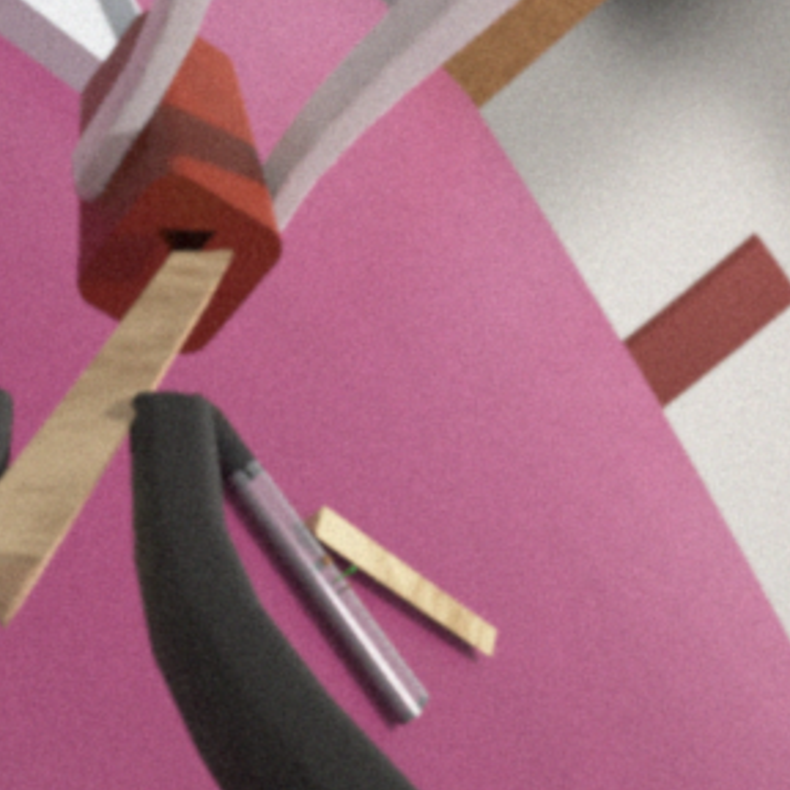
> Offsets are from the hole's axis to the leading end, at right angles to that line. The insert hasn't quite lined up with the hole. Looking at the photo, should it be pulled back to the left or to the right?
It should be pulled back to the left.
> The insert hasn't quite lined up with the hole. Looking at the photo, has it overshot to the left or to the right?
It has overshot to the right.
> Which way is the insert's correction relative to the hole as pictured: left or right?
Left
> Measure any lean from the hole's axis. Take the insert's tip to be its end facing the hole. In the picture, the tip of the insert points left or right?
right
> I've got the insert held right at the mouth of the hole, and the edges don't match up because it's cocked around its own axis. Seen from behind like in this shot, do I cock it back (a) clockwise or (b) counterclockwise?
a
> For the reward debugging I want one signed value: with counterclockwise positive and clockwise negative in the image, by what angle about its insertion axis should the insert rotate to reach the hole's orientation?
-11°
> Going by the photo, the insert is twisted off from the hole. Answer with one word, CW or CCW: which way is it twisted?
CCW
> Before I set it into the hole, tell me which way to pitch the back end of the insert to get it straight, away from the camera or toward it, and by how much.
Away from the camera by 14°
